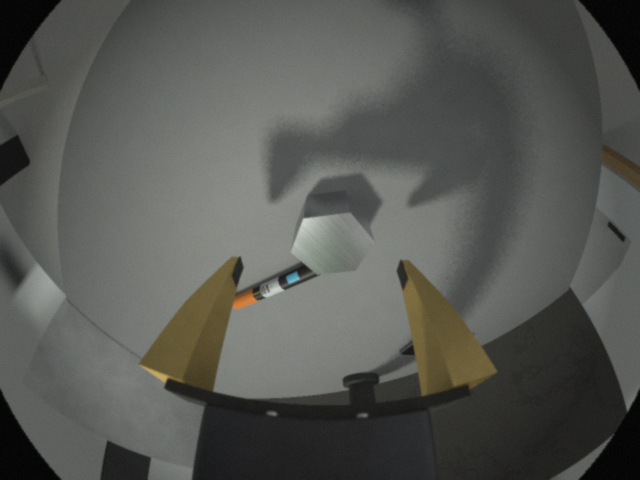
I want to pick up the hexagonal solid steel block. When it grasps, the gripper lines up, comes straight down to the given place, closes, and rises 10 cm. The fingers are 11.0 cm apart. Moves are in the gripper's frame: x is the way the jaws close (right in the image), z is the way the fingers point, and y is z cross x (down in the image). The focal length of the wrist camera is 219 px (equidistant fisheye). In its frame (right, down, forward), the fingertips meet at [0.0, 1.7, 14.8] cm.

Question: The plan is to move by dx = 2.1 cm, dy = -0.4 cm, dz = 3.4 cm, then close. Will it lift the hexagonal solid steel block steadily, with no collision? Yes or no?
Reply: Yes

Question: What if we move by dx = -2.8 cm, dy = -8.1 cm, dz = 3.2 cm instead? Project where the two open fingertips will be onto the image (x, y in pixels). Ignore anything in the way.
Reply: [201, 140] and [365, 134]

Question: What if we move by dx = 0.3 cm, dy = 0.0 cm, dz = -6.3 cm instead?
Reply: [218, 341] and [427, 345]

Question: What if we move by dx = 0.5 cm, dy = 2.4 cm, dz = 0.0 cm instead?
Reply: [255, 284] and [396, 287]

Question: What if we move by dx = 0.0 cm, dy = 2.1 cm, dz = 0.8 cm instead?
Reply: [250, 274] and [389, 277]

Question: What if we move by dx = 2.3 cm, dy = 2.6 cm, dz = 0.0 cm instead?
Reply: [278, 288] and [416, 288]

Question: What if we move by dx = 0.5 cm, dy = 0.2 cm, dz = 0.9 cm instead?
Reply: [252, 255] and [400, 258]

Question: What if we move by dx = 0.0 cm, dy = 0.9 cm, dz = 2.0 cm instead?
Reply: [251, 253] and [389, 256]
